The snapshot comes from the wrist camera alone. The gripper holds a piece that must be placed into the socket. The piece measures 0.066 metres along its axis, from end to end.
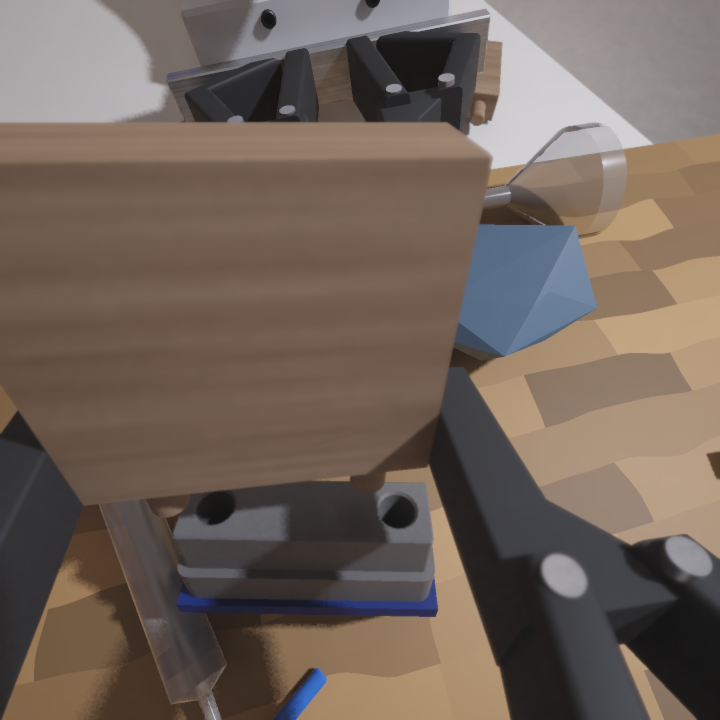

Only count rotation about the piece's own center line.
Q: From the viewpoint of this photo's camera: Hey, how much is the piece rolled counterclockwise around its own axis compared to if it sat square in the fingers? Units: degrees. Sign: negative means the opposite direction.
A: 0
